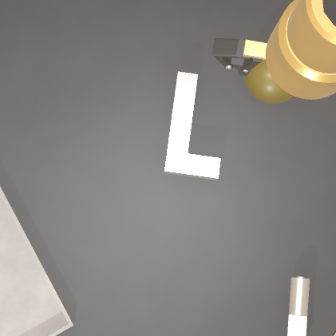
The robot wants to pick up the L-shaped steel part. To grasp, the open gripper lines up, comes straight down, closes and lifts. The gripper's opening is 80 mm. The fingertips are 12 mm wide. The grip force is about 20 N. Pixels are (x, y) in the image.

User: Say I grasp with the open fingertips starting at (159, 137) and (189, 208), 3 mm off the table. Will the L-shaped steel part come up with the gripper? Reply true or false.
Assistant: false
